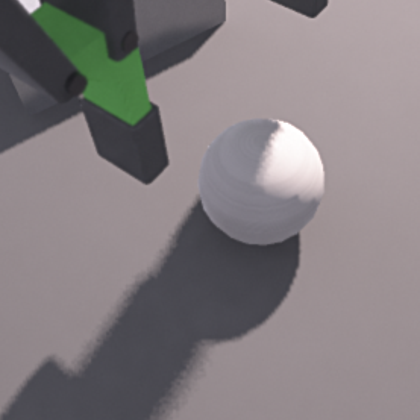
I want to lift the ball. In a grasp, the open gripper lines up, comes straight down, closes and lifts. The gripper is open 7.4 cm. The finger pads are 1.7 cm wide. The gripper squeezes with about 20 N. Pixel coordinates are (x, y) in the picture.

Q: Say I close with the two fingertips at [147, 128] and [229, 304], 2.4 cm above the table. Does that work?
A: No.
